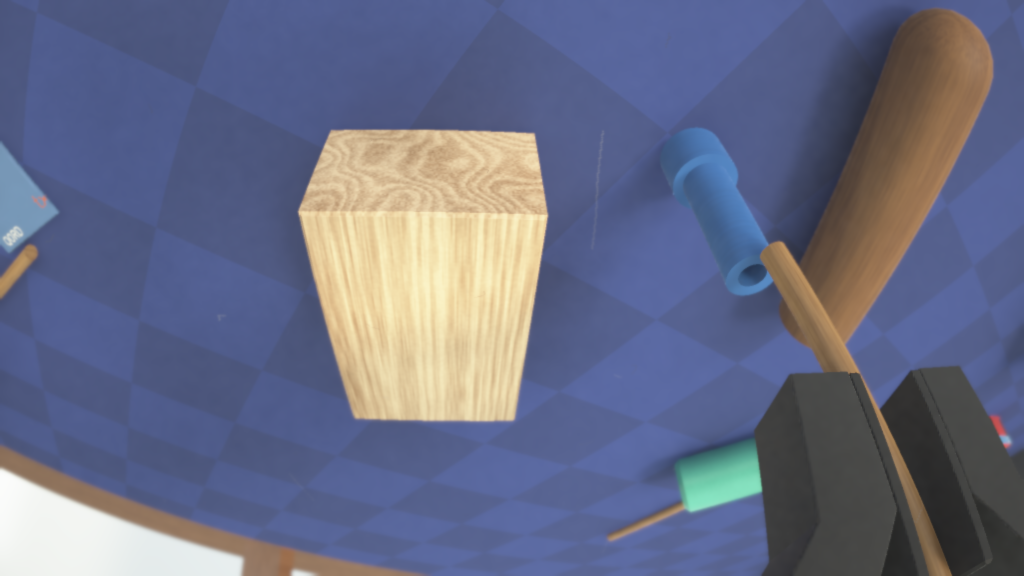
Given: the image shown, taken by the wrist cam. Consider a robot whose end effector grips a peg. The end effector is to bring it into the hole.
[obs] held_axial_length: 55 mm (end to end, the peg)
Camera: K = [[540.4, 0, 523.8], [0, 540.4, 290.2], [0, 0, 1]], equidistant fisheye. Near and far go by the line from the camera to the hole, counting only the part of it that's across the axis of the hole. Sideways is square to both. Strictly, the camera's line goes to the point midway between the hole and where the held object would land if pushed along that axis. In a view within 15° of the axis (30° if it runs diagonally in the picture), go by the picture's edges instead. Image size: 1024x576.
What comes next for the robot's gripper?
Swing the peg's back end 3 degrees to the left and 7 degrees toward the viewer, pivoting on its tip. Shift the peg 5 mm to the left and 4 mm away from the viewer. Then guide it straight in.
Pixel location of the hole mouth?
(752, 275)
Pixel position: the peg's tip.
(772, 251)
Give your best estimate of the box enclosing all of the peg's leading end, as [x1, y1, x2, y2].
[760, 241, 784, 261]
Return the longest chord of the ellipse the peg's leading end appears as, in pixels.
28
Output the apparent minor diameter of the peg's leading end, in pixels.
15
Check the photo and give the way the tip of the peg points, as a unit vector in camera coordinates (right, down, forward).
[-0.19, -0.76, 0.62]
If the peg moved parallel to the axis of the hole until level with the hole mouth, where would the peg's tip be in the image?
(771, 249)
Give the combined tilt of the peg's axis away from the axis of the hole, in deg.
8
